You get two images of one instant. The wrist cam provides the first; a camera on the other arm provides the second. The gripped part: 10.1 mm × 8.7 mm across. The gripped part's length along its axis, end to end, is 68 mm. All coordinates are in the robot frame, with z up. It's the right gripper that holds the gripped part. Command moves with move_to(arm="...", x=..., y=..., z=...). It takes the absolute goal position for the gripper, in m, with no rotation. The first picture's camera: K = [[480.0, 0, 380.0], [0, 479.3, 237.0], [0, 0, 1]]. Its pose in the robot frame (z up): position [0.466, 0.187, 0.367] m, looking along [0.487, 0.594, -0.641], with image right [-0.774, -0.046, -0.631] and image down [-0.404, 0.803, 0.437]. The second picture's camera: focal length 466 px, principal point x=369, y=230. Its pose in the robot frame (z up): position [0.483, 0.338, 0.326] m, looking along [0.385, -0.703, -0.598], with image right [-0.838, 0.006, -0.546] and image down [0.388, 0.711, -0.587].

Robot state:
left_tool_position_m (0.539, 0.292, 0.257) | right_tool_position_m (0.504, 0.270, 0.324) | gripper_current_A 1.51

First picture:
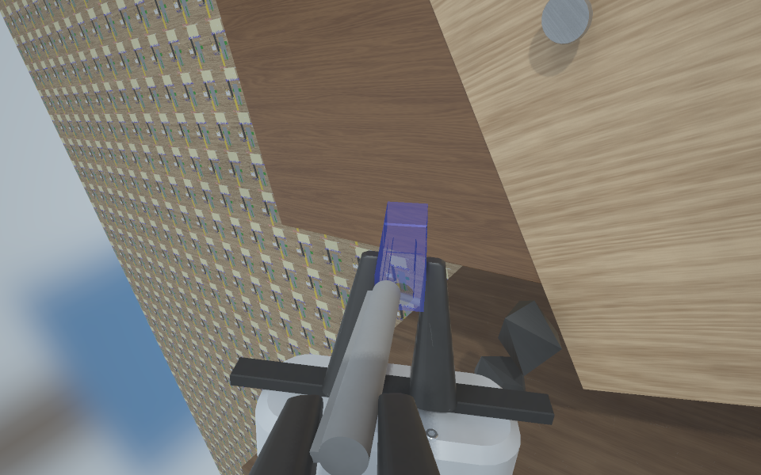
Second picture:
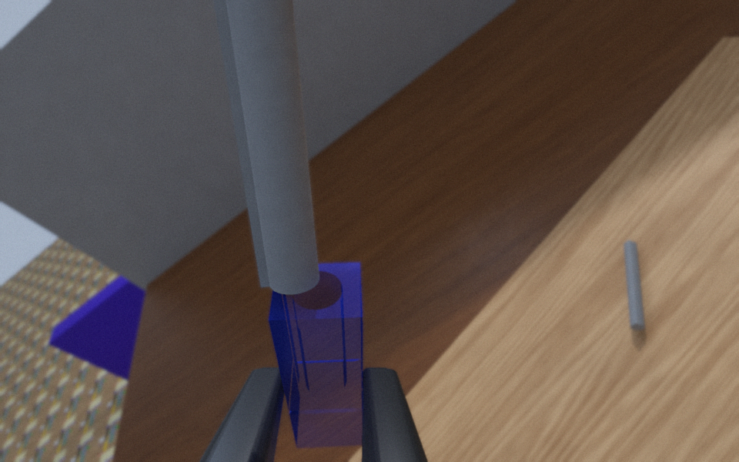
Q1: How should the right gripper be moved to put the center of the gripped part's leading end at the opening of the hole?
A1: move_to(arm="right", x=0.501, y=0.271, z=0.321)
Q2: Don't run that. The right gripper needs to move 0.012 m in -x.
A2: move_to(arm="right", x=0.492, y=0.270, z=0.324)
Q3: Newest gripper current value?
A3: 1.51 A
